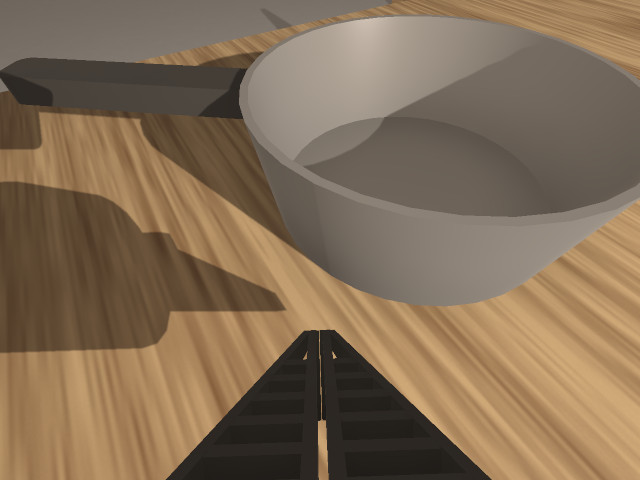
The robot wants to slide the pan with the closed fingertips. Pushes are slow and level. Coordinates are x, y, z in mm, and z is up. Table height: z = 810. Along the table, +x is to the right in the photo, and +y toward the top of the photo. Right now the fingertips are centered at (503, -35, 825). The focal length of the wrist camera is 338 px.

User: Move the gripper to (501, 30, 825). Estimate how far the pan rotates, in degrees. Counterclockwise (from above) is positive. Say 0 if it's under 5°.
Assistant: -13
